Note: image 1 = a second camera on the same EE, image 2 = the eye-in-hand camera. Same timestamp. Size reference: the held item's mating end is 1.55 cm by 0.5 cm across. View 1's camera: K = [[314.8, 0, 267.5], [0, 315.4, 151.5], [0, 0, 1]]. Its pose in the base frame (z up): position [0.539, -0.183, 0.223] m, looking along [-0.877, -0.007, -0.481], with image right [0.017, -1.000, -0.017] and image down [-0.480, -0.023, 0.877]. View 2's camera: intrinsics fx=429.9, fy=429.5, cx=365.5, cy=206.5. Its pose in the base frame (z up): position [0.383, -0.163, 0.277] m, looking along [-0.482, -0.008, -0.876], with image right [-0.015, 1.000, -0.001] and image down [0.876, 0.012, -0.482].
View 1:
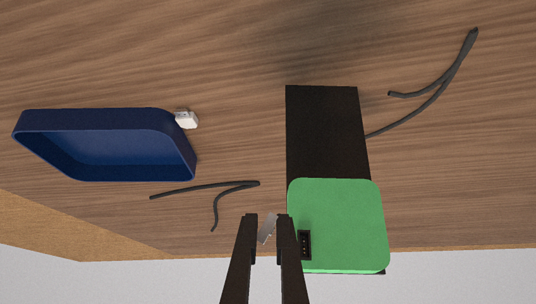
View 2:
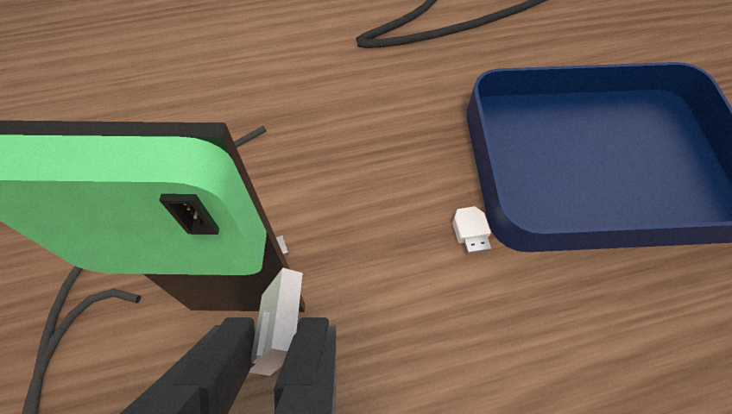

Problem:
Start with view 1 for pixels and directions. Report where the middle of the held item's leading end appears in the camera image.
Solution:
x=266, y=230

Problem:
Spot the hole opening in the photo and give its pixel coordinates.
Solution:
x=304, y=244

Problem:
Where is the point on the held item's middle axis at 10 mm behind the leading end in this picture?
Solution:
x=266, y=229

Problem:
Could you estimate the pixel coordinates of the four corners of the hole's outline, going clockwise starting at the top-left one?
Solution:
x=299, y=231, x=308, y=231, x=309, y=257, x=300, y=257

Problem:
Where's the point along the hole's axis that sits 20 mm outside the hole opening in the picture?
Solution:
x=308, y=236

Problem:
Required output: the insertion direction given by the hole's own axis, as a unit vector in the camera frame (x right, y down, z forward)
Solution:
[-0.02, 0.48, 0.88]

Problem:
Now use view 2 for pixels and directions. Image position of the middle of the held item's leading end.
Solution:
x=281, y=283

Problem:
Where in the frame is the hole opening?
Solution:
x=190, y=218

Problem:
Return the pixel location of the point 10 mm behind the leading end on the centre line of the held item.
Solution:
x=276, y=321

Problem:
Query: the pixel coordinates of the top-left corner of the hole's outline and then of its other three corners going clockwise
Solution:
x=167, y=203, x=190, y=203, x=211, y=232, x=191, y=232

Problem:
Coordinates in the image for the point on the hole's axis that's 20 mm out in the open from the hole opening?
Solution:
x=173, y=293

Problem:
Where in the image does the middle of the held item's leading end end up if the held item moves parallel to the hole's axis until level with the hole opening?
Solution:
x=288, y=227

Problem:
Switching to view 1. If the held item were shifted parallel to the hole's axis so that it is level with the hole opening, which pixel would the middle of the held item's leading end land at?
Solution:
x=266, y=237

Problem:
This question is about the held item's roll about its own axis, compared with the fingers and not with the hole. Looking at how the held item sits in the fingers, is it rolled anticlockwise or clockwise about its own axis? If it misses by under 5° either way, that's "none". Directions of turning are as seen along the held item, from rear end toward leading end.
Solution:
Clockwise

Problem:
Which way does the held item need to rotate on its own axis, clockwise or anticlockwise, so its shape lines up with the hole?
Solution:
Anticlockwise

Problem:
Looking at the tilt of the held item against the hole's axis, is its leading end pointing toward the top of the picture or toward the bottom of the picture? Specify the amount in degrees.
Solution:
10° up

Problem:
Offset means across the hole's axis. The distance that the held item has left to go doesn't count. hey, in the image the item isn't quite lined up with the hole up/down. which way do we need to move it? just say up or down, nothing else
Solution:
down

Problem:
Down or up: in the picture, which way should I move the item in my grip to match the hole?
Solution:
down

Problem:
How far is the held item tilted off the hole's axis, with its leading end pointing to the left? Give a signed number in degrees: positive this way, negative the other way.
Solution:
-1

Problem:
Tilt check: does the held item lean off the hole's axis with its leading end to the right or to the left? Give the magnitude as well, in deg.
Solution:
1° right

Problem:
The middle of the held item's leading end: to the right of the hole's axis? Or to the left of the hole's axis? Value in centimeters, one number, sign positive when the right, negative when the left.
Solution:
-2.45

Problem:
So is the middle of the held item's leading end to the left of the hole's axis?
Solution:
Yes
